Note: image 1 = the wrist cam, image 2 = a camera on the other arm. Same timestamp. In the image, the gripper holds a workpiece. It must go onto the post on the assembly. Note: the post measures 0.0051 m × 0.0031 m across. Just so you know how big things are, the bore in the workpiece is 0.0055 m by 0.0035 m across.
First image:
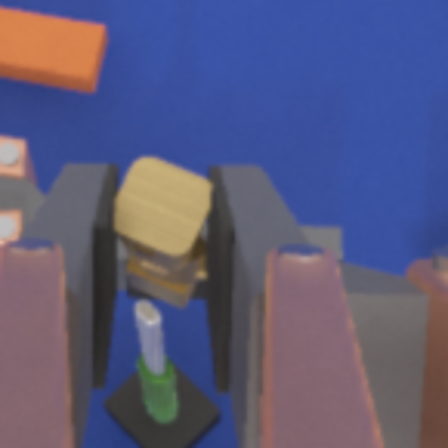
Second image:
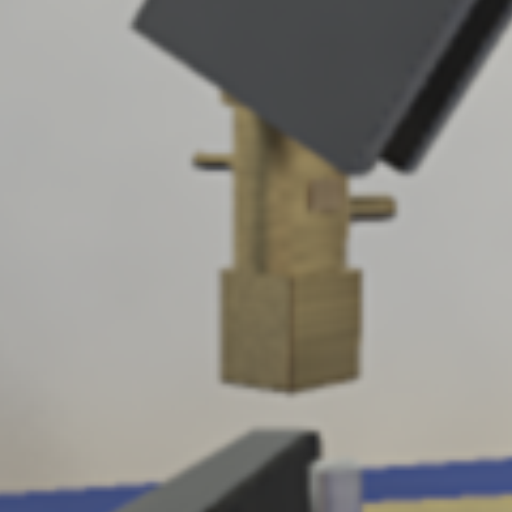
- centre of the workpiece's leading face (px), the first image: (166, 275)
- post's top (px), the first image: (147, 311)
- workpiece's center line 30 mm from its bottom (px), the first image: (162, 224)
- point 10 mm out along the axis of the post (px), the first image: (144, 296)
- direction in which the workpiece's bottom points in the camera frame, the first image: [0.10, 0.33, 0.94]
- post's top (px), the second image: (336, 461)
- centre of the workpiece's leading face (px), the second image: (291, 381)
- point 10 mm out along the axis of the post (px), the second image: (333, 352)
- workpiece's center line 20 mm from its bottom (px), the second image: (292, 162)
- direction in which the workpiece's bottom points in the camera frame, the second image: [-0.04, 0.97, 0.23]
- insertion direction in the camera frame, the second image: [-0.01, 0.97, 0.23]
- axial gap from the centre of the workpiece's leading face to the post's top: 6.6 mm
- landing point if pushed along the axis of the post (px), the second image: (293, 451)
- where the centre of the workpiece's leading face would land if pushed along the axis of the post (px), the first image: (166, 286)
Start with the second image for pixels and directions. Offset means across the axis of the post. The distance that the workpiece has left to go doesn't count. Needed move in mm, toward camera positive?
4.6 mm
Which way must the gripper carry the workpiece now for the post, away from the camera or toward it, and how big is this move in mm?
Toward the camera, 4.6 mm.
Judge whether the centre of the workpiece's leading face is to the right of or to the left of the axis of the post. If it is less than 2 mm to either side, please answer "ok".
left
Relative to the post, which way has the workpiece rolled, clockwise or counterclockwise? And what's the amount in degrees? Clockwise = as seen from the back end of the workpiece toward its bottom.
counterclockwise, 21.4 degrees
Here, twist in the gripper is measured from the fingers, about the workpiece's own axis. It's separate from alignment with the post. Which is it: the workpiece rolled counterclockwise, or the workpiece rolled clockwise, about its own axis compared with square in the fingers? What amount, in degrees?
clockwise, 23.7 degrees
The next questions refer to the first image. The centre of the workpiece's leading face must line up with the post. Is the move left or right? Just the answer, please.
left
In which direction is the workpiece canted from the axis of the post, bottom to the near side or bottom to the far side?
far side
